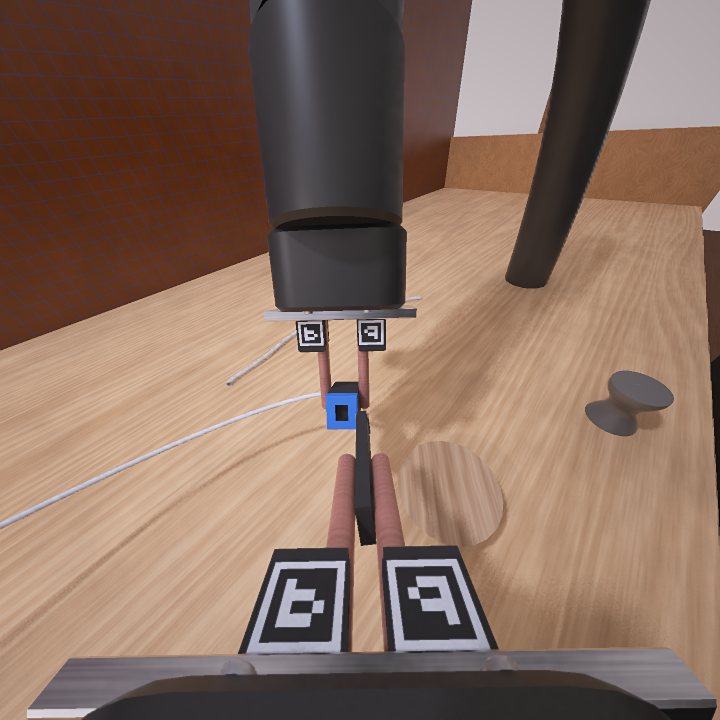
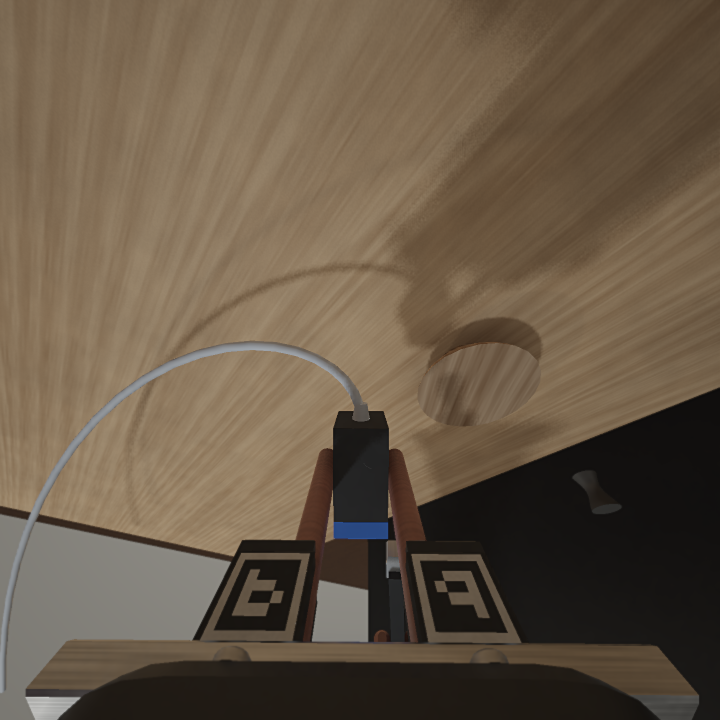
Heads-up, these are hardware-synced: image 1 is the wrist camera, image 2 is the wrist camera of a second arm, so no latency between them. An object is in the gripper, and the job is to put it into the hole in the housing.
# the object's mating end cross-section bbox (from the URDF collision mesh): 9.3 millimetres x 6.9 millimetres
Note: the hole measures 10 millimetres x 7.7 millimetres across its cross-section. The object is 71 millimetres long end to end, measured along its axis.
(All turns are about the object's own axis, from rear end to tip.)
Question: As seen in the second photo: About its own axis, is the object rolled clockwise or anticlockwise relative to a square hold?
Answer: Clockwise

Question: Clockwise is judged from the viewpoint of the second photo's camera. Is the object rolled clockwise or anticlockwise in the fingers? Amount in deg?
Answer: Clockwise, 6 degrees

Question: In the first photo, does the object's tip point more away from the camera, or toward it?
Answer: Away
